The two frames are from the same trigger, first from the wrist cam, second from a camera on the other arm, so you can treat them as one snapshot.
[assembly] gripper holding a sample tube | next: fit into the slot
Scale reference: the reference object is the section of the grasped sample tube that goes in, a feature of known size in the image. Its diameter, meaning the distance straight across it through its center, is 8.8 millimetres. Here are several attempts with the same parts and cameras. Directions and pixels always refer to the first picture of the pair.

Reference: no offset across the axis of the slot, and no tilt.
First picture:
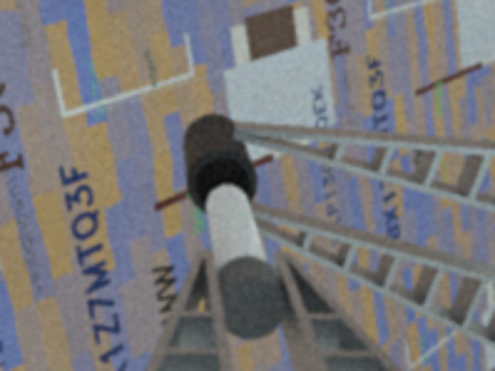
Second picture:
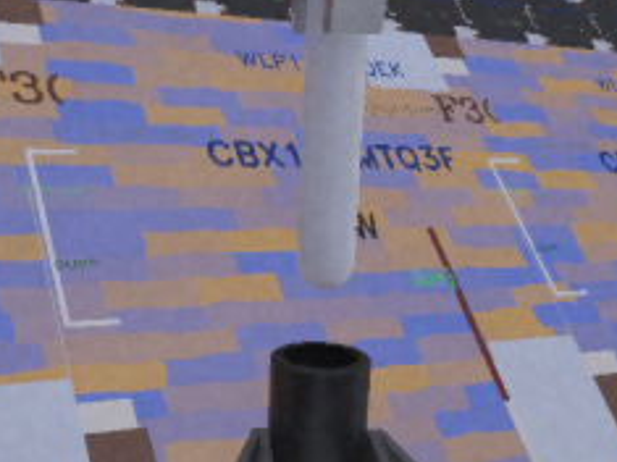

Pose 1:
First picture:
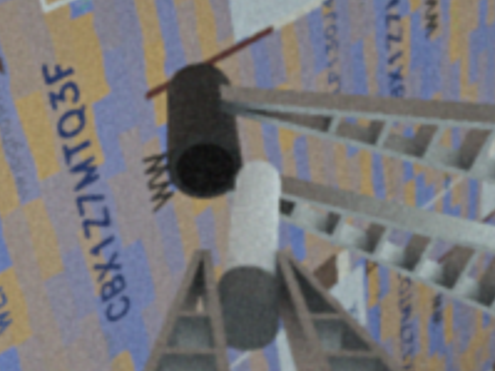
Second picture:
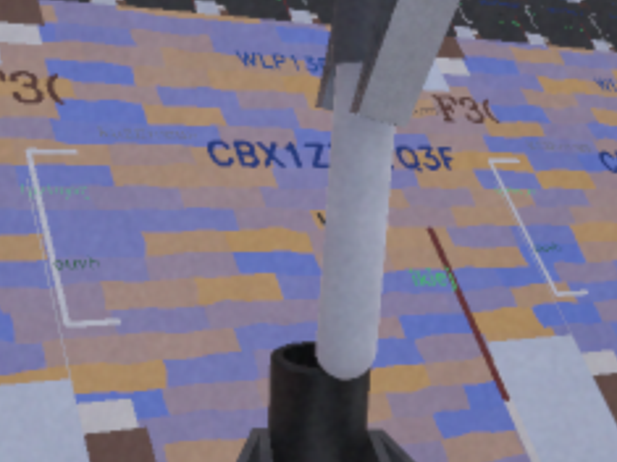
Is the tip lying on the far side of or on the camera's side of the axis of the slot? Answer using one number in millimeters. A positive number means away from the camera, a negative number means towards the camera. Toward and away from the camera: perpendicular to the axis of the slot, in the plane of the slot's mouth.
2.5
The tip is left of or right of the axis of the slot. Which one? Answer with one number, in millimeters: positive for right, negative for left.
11.1
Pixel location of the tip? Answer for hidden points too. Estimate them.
(258, 172)
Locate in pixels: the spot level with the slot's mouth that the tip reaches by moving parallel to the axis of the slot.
(258, 171)

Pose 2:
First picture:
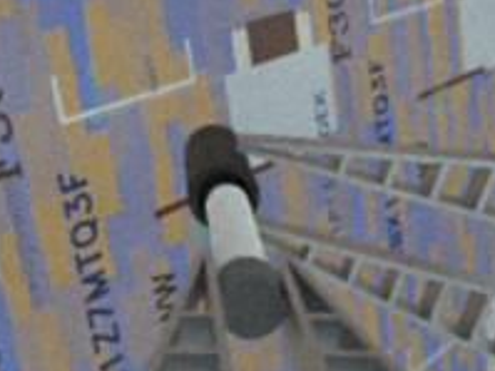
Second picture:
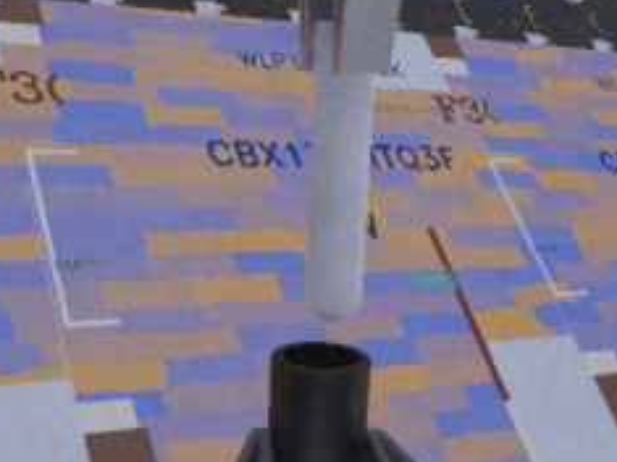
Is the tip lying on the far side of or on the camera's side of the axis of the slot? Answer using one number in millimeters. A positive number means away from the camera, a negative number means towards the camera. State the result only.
-1.6
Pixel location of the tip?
(225, 199)
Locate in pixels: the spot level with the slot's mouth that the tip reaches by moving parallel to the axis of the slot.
(223, 190)

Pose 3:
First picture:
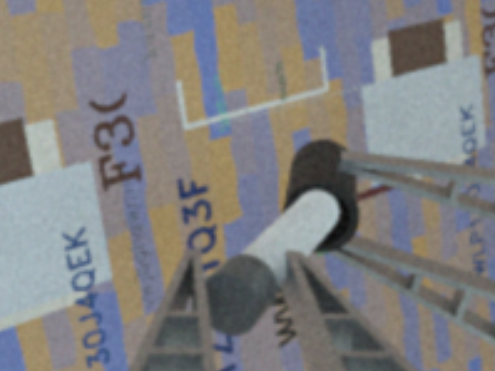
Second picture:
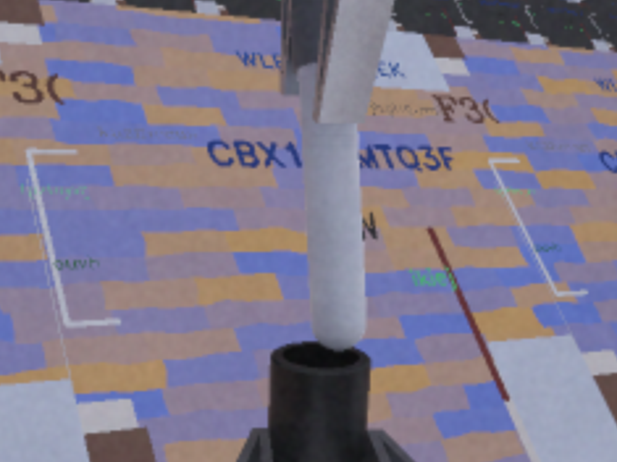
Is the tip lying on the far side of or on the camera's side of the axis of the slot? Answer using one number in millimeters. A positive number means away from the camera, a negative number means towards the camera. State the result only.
-3.1
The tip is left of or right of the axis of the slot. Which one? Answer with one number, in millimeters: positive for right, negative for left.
0.4
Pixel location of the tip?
(322, 205)
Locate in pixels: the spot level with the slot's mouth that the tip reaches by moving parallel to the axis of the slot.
(323, 204)

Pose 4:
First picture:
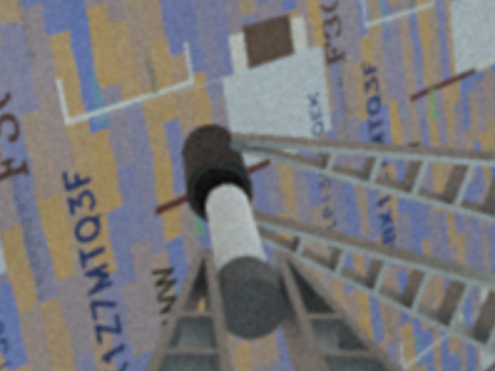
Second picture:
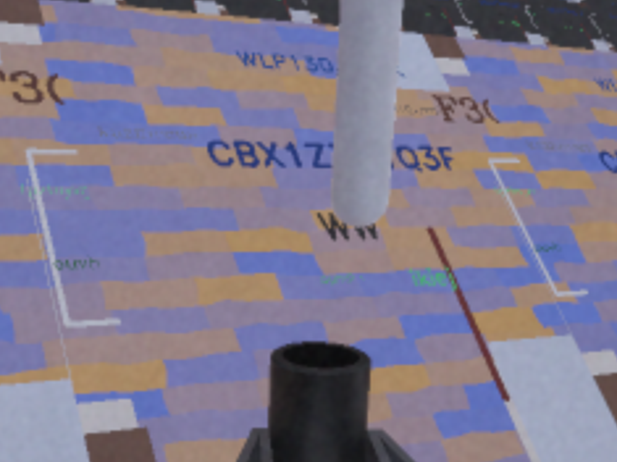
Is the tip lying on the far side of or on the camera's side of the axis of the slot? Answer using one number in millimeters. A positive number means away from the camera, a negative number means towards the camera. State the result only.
-5.0
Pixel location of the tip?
(226, 199)
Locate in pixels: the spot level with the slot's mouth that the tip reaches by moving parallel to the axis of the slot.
(219, 171)

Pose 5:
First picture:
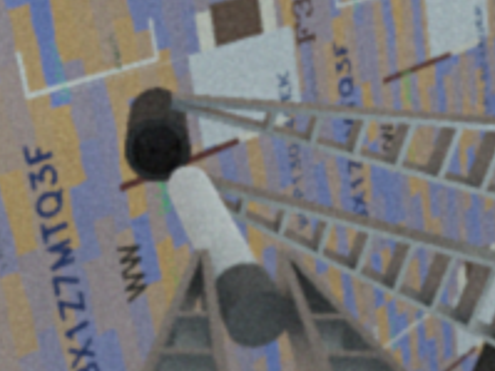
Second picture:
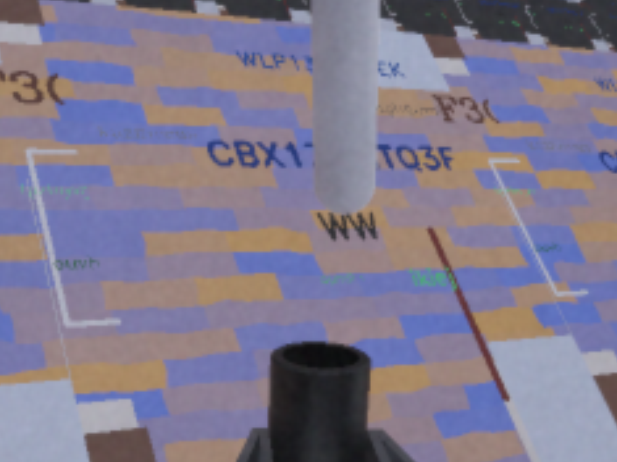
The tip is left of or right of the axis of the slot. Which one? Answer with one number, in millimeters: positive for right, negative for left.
5.6
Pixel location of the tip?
(184, 178)
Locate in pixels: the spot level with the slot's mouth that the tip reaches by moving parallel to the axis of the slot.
(181, 149)
